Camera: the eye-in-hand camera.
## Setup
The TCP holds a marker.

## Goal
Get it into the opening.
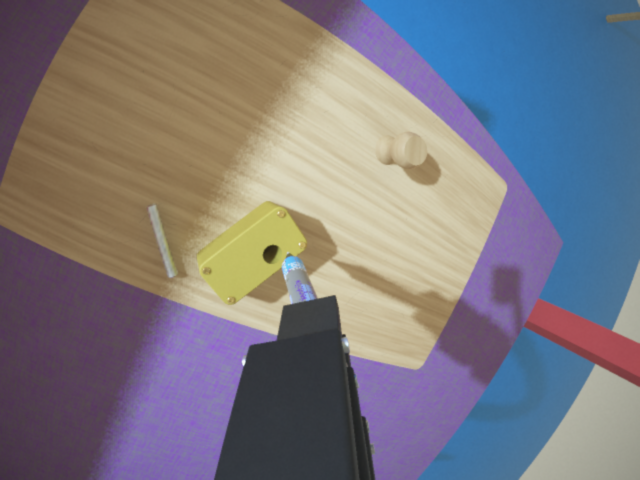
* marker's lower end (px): [288, 252]
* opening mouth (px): [272, 254]
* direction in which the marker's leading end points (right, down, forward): [-0.20, -0.29, 0.94]
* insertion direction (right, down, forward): [-0.39, -0.23, 0.89]
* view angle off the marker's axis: 20 degrees
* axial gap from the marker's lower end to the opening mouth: 9.0 mm
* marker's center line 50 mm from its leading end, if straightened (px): [313, 274]
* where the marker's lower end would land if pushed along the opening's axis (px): [284, 249]

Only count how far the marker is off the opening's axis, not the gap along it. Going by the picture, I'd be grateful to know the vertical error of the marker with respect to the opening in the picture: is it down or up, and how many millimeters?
Up, 2.7 mm

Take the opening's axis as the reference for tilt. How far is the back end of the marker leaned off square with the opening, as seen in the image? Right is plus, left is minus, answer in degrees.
-12°

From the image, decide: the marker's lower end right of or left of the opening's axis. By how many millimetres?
right, 9.6 mm

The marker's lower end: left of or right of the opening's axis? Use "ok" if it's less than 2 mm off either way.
right

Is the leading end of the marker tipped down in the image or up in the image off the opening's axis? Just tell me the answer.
up

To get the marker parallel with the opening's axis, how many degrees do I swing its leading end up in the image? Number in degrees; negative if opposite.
-3
